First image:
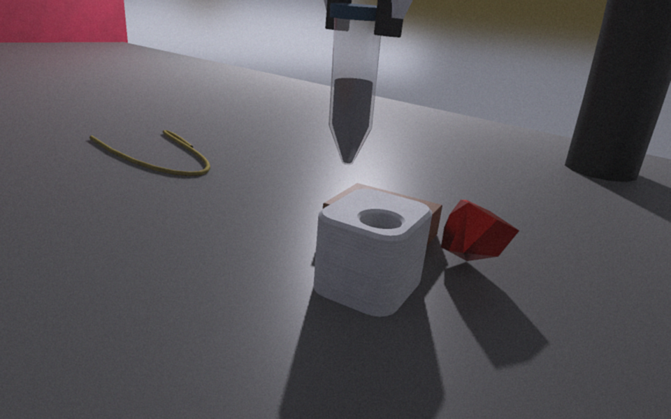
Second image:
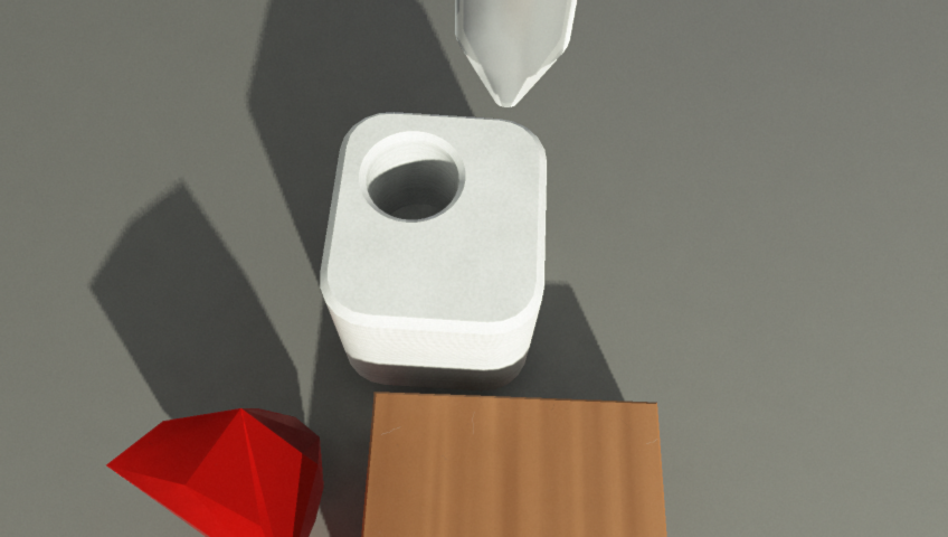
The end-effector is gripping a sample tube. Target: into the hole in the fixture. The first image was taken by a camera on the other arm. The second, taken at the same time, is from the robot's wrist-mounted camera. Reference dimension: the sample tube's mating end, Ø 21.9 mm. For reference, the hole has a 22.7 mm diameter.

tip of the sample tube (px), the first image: (347, 163)
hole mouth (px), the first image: (381, 218)
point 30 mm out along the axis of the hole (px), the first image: (387, 164)
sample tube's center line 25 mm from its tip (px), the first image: (351, 115)
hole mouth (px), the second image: (412, 175)
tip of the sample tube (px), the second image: (506, 97)
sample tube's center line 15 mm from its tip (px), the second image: (511, 46)
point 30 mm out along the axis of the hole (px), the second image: (405, 97)
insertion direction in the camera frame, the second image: [-0.02, 0.42, 0.91]
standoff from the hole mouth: 27 mm
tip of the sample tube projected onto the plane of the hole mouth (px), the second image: (499, 166)
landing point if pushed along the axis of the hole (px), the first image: (343, 210)
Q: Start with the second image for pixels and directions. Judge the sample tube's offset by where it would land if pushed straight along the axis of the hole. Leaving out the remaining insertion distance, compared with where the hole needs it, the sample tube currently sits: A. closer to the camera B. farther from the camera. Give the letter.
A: B
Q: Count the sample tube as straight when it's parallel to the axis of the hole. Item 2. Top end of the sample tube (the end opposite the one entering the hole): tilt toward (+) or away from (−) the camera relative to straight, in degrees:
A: -2°
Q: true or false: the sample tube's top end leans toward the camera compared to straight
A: false
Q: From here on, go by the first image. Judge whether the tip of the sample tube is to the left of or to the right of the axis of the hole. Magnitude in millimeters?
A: left, 21 mm
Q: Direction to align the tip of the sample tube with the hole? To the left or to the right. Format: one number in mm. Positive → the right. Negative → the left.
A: 21
